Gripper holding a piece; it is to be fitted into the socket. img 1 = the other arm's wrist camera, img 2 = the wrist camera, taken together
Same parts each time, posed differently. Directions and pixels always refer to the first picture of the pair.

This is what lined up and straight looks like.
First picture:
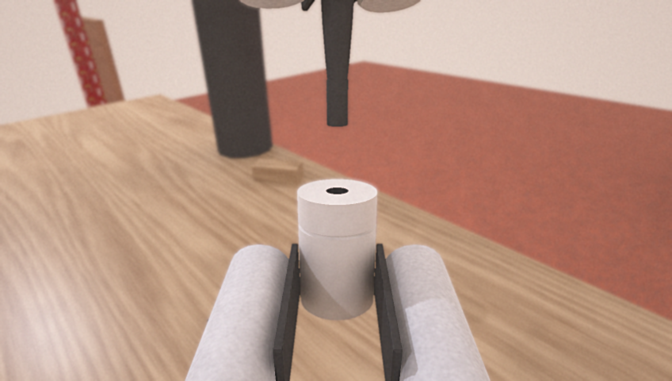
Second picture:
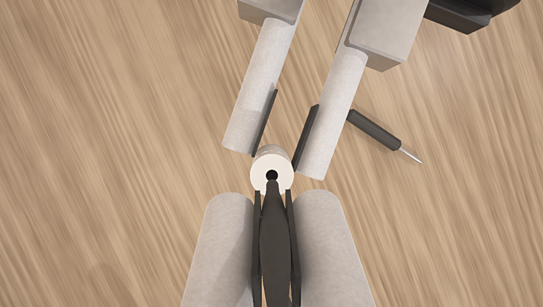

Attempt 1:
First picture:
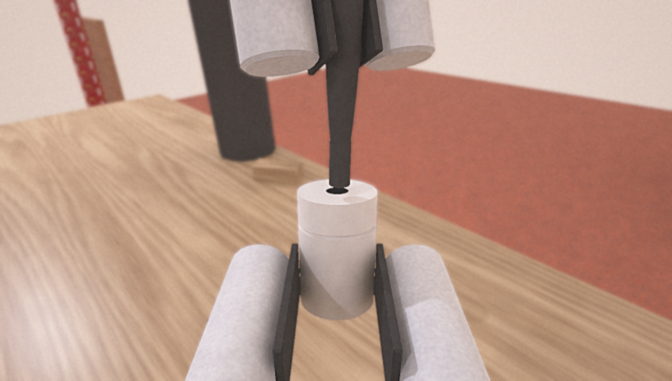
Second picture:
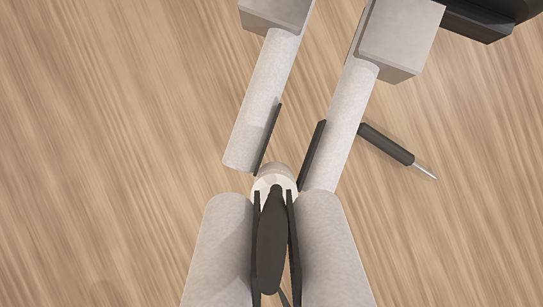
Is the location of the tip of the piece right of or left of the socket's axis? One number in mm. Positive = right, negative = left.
+0.4
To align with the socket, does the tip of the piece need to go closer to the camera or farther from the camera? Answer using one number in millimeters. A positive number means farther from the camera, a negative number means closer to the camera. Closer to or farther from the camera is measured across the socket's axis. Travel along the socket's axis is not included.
+2.9
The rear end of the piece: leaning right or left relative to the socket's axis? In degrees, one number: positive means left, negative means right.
-1
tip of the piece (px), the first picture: (339, 184)
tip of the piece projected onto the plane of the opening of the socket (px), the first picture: (339, 195)
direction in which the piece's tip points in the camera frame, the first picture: [-0.02, 0.93, 0.36]
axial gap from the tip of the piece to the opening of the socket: 2.2 mm

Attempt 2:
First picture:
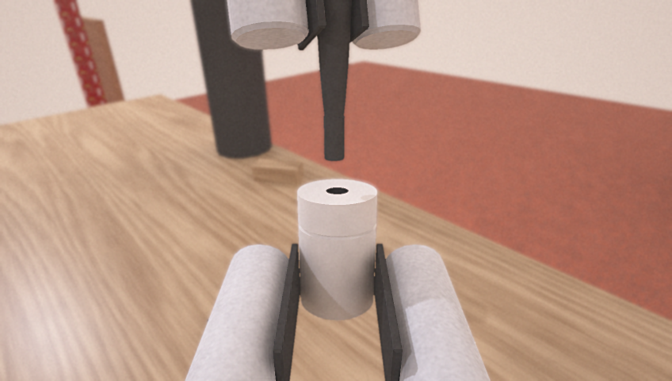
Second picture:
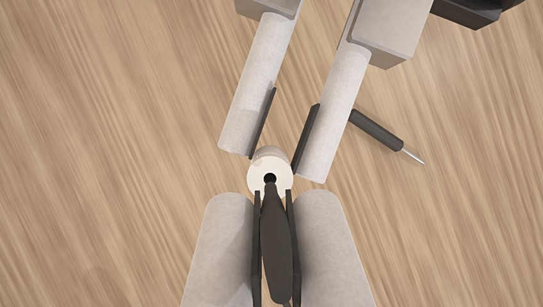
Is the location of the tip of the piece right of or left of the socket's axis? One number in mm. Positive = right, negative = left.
-0.5
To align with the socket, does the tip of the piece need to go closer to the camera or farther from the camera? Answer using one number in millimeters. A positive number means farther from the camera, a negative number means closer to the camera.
-1.2
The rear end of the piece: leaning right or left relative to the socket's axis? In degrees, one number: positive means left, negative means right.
0
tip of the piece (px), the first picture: (334, 158)
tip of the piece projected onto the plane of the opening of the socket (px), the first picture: (334, 188)
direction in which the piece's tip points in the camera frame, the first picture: [0.00, 0.93, 0.37]
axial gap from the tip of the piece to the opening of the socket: 5.9 mm

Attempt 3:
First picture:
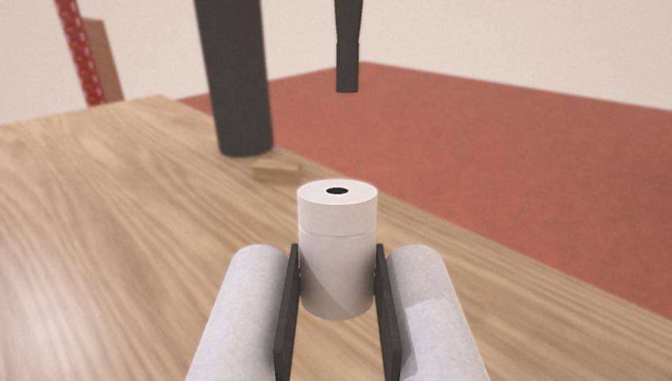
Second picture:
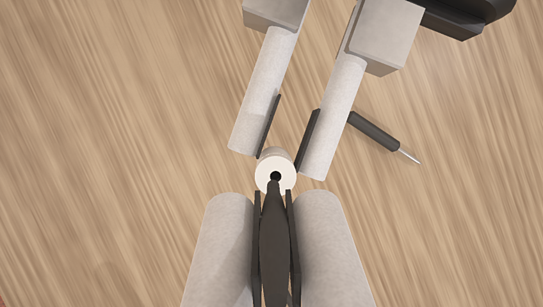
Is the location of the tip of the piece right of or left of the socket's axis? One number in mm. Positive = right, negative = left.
+1.7
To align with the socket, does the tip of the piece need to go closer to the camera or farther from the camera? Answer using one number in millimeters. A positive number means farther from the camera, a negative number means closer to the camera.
+1.2
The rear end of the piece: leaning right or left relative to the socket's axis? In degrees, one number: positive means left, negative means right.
-1
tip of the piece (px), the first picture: (347, 92)
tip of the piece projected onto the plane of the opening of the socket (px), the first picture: (346, 192)
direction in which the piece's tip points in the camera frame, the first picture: [-0.01, 0.94, 0.33]
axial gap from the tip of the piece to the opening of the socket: 18.1 mm
